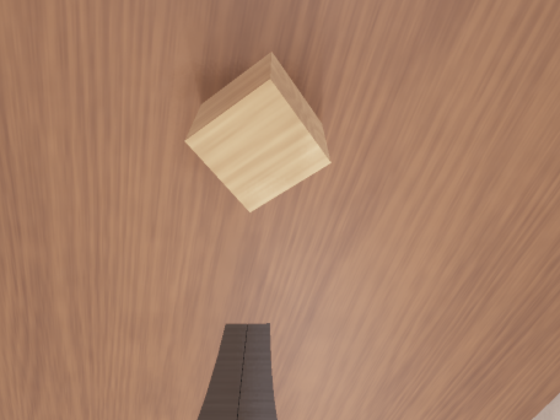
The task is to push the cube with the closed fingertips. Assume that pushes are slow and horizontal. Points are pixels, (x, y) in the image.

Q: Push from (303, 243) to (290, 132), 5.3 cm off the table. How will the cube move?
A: It slides, and turns counterclockwise by about 40° (seen from above).
